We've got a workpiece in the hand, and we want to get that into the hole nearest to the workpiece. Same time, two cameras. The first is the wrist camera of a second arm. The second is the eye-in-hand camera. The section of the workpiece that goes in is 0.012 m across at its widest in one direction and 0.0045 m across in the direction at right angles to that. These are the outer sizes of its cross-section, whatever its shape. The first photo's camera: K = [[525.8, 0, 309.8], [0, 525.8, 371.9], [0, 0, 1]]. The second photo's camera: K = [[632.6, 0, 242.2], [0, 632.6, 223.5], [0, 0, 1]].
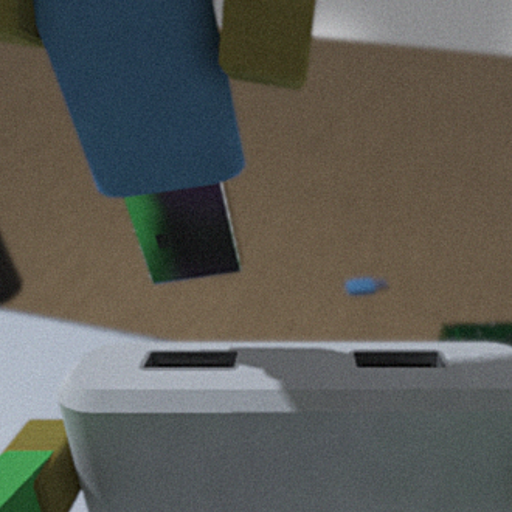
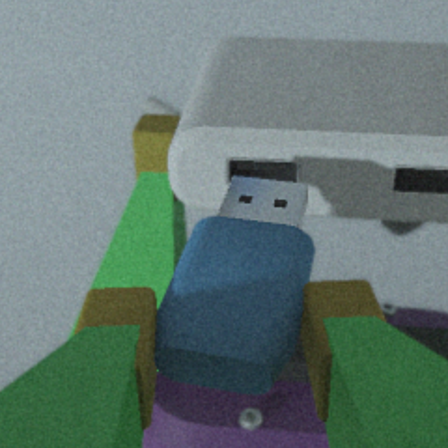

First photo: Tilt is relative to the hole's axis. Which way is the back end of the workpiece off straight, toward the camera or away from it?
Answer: Toward the camera, by 5°.
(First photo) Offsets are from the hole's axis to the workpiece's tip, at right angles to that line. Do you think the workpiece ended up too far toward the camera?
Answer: No
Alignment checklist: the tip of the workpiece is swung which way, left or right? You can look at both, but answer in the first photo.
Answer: right
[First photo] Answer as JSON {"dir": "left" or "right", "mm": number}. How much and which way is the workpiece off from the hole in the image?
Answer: {"dir": "right", "mm": 2.3}
